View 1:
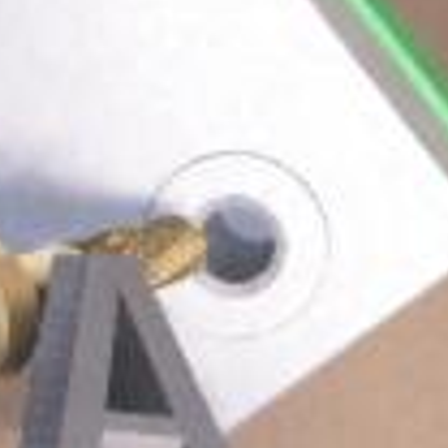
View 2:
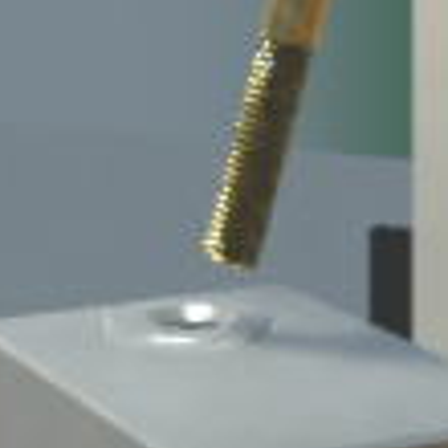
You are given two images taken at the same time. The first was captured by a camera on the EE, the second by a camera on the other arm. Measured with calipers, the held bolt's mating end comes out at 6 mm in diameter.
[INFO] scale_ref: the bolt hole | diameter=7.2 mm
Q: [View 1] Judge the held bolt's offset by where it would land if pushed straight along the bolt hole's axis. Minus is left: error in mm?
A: -4.5 mm

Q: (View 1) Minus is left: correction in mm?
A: 4.5 mm

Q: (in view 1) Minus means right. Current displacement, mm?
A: 4.5 mm

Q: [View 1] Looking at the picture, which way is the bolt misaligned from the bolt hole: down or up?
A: Up

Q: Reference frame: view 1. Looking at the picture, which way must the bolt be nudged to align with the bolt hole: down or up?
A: Down

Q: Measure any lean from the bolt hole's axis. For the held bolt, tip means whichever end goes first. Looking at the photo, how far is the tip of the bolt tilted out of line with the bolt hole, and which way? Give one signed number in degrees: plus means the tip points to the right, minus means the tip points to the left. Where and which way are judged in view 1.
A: 15°

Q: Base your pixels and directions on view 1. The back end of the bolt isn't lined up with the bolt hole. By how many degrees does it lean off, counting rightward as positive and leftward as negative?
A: -15°
